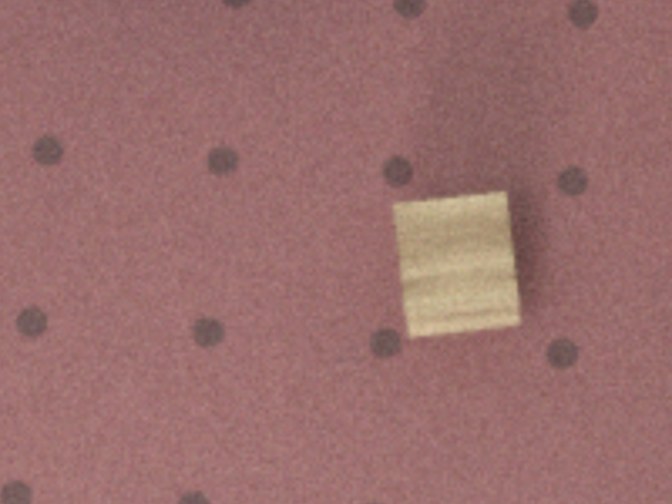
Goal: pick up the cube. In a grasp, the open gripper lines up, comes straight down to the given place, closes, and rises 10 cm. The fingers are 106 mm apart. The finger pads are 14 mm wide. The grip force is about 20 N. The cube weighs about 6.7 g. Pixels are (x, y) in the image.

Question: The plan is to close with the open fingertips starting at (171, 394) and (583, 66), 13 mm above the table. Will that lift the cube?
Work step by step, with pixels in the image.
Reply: Way in: clear.
The fingers overlap it by 9 mm from their tips.
They only catch its edge, so the first finger pushes it aside.
Answer: No
